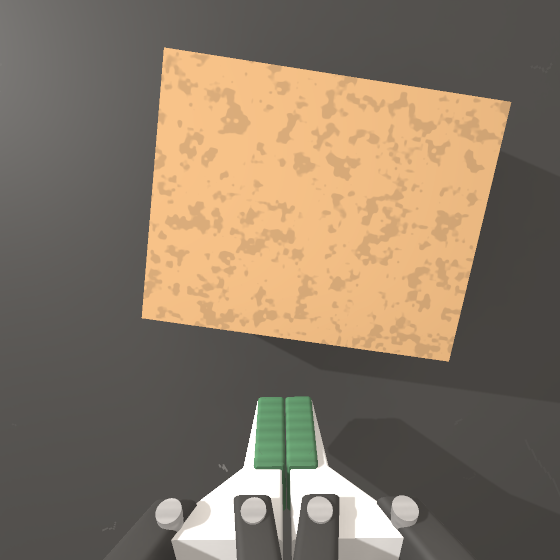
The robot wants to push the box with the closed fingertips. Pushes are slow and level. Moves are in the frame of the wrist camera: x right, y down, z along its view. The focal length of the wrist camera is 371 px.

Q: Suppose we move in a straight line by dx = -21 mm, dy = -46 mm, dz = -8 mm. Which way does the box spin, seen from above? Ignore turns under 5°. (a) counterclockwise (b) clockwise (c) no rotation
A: b

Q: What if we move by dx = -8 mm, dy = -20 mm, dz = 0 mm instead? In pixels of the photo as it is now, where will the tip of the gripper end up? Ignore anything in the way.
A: (252, 340)

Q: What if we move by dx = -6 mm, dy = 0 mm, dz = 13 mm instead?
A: (264, 402)

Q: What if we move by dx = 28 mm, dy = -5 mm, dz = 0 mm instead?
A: (394, 398)

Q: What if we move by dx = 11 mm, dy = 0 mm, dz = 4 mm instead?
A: (324, 412)
